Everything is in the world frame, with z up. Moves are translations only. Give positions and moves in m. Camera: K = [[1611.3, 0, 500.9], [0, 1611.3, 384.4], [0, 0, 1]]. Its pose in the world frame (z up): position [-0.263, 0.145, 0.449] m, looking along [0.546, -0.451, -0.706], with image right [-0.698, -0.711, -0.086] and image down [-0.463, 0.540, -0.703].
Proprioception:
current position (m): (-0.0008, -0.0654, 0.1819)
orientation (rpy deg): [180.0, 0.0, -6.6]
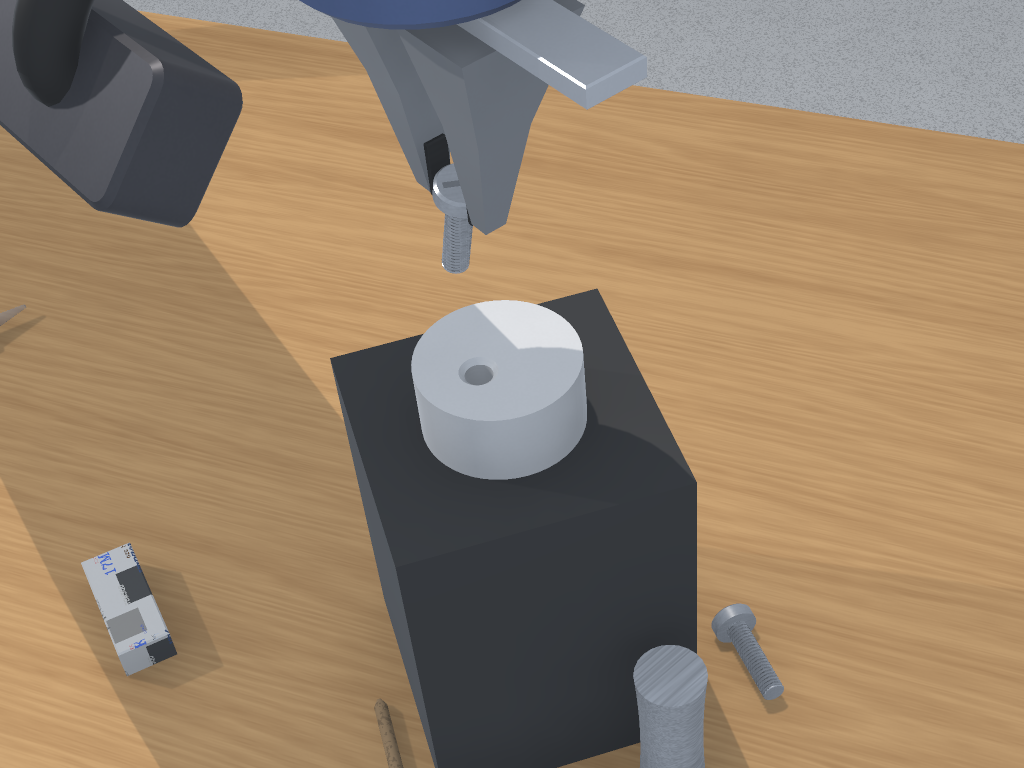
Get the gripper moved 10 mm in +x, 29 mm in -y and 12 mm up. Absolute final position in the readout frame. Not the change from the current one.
(0.0092, -0.0944, 0.1939)

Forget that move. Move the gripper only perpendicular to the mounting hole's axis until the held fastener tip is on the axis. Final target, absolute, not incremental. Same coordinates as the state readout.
(-0.0121, -0.0594, 0.1819)

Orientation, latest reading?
[180.0, 0.0, -6.6]
